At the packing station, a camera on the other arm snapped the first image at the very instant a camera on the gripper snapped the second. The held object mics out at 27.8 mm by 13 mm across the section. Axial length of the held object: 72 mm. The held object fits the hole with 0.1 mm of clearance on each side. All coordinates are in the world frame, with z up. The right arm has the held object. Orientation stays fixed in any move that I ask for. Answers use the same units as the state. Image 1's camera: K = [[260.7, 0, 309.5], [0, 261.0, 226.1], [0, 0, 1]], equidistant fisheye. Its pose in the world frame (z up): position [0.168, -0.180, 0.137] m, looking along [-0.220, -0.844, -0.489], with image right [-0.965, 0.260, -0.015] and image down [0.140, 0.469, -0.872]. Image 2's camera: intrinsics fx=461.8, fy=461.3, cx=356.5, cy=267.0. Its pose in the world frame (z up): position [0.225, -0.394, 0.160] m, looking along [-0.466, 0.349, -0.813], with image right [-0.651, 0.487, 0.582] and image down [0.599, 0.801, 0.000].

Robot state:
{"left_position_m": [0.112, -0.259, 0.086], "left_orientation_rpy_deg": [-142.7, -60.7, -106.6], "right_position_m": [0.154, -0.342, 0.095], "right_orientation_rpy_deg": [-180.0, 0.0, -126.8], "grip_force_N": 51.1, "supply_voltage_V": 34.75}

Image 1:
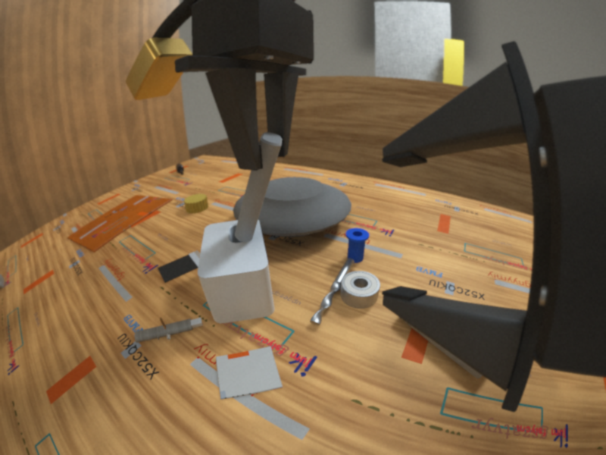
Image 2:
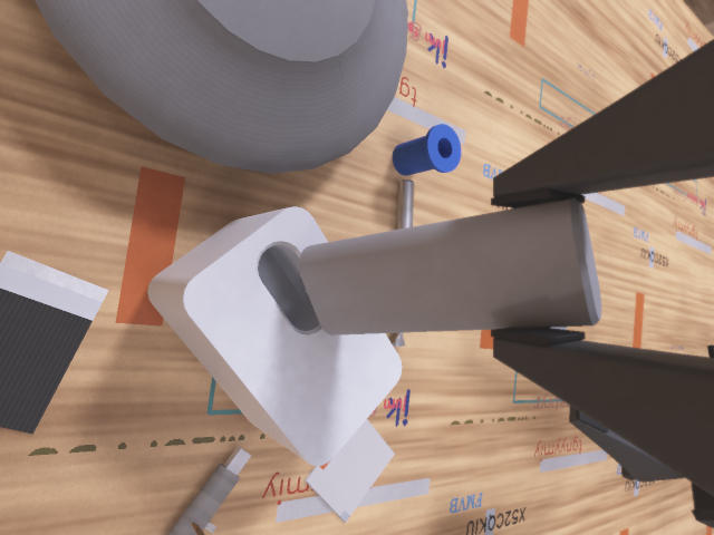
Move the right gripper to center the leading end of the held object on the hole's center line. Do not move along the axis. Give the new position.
[0.159, -0.347, 0.095]
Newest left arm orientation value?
[-142.7, -60.7, -106.6]
